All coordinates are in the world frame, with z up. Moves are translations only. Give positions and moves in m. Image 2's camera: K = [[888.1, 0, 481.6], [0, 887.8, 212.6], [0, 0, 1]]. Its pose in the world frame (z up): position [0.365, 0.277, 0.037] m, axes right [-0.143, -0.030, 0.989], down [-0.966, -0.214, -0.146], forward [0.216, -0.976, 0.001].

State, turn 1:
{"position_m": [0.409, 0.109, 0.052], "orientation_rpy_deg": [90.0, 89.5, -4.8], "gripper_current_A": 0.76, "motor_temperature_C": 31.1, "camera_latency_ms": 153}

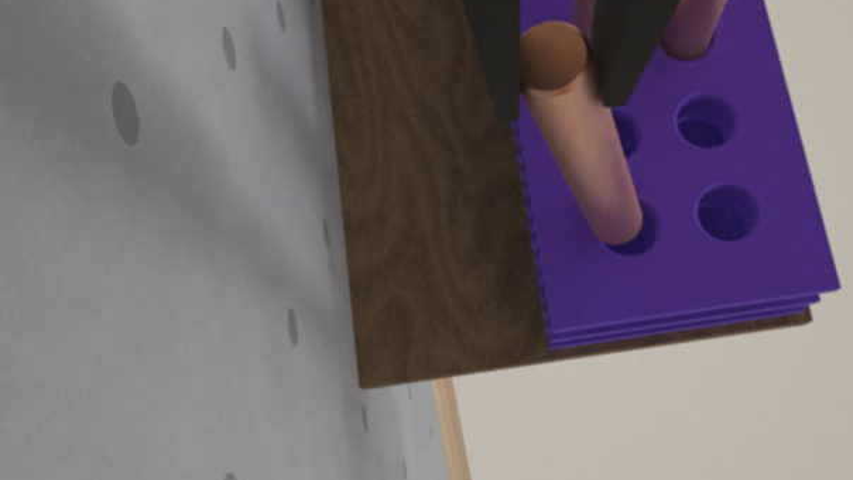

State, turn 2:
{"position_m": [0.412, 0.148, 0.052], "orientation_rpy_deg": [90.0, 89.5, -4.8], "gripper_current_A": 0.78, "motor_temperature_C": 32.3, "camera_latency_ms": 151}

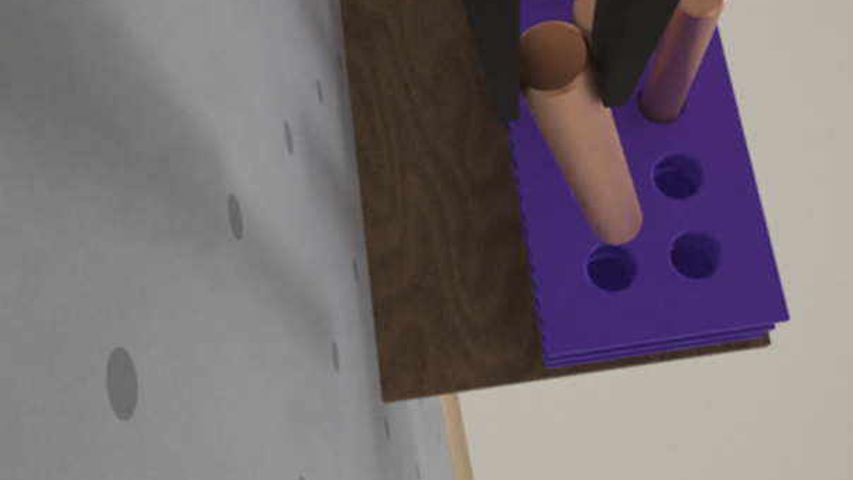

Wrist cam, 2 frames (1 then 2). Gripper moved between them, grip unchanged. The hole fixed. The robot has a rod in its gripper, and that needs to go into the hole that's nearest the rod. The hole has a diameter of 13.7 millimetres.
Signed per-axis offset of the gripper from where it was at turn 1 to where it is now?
[0.003, 0.039, 0.000]
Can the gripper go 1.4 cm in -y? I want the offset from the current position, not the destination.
[0.000, -0.014, 0.000]
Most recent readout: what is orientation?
[90.0, 89.5, -4.8]
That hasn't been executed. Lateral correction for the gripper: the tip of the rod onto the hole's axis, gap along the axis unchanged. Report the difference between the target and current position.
[-0.001, 0.000, 0.003]
